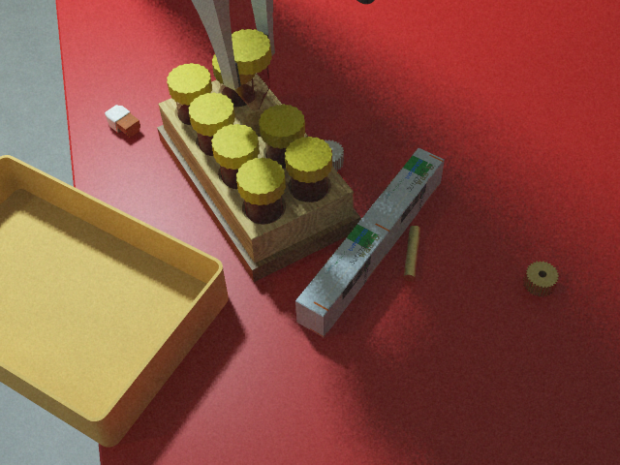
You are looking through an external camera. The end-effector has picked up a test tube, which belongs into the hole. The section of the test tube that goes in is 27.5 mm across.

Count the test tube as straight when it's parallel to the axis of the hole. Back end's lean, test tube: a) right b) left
b
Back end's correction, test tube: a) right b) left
a
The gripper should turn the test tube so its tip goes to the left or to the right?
So the tip goes to the left.
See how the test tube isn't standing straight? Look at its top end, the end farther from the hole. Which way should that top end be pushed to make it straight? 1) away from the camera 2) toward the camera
1
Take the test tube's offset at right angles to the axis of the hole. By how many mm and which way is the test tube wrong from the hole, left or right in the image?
2.6 mm left
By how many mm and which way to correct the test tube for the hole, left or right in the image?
2.6 mm right
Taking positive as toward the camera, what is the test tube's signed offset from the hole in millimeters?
+8.4 mm
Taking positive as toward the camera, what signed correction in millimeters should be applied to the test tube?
-8.4 mm
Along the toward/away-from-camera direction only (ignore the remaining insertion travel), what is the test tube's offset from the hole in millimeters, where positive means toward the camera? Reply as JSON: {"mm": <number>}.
{"mm": 8.4}
